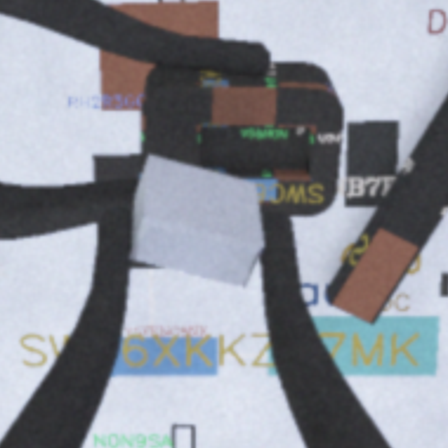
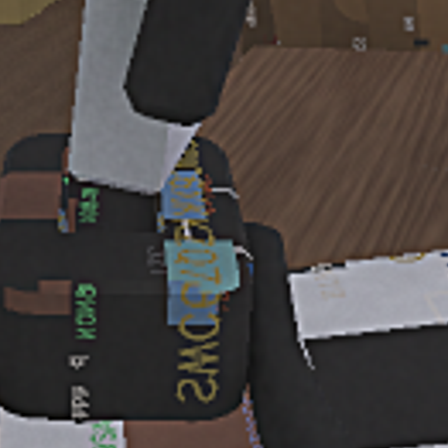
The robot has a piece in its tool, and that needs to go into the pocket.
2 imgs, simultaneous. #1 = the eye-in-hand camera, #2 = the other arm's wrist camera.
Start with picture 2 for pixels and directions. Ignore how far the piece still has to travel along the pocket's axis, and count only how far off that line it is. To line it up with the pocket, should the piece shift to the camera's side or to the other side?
the other side
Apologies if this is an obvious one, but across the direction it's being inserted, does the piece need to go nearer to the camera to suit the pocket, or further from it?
further
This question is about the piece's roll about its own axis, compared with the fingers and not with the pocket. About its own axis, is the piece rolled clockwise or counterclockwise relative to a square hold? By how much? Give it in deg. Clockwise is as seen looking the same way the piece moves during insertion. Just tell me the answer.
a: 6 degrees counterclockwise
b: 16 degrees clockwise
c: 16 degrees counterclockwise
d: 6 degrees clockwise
b
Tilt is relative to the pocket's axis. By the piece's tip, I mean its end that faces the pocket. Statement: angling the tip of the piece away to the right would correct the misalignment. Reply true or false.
true
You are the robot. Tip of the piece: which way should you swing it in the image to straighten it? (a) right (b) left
a
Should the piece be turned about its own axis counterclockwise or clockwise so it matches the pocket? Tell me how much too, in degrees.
16 degrees counterclockwise
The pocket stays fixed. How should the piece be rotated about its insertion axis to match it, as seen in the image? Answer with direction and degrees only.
counterclockwise 16 degrees
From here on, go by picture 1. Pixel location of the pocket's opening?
x=255, y=152
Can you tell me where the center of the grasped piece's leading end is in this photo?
x=195, y=186
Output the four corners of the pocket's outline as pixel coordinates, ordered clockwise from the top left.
x=200, y=127, x=312, y=129, x=308, y=177, x=199, y=174
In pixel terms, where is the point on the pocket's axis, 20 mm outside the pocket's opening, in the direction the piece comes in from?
x=263, y=203
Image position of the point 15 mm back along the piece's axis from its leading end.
x=195, y=236
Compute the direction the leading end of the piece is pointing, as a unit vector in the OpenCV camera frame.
[0.06, -0.46, 0.88]
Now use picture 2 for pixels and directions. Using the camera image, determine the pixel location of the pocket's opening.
x=111, y=186
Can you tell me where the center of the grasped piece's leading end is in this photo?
x=138, y=152
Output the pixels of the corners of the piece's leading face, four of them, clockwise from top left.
x=127, y=116, x=190, y=129, x=150, y=194, x=79, y=178
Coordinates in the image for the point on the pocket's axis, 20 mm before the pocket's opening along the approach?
x=113, y=22
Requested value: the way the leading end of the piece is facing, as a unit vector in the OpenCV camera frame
[-0.10, 0.93, 0.36]
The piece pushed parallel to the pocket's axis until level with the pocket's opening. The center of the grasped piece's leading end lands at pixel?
x=136, y=234
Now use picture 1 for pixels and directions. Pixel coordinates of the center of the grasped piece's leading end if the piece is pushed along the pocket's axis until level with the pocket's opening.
x=194, y=163
